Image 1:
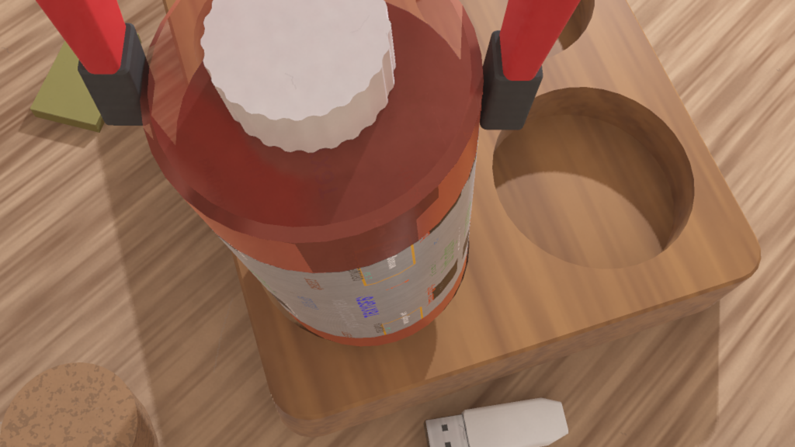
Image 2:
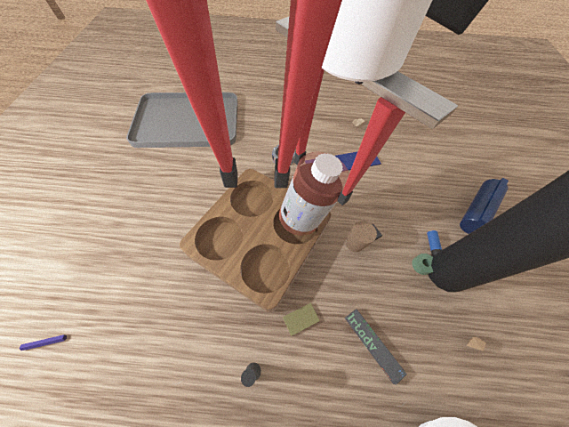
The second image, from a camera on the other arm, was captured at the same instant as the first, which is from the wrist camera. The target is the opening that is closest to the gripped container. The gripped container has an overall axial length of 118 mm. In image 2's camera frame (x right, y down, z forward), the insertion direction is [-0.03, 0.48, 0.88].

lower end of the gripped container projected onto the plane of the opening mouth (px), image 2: [298, 220]

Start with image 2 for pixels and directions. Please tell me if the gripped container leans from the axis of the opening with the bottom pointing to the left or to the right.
left

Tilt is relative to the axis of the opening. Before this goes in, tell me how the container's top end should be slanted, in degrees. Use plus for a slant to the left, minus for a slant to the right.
+9.2°
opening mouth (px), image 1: [361, 239]
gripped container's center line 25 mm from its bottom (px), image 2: [303, 209]
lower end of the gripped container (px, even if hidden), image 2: [298, 217]
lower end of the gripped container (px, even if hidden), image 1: [367, 247]
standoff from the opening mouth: 8 mm
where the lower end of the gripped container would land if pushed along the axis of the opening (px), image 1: [366, 257]
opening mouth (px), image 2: [295, 223]
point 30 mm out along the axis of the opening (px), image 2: [297, 212]

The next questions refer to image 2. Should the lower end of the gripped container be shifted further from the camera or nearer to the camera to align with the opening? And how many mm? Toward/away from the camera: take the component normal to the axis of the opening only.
6 mm nearer

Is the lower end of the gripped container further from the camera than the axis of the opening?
yes

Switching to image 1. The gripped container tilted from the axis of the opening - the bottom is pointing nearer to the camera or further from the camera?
further

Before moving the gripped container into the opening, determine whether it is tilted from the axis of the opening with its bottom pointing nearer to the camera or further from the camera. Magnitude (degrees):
6.5° further
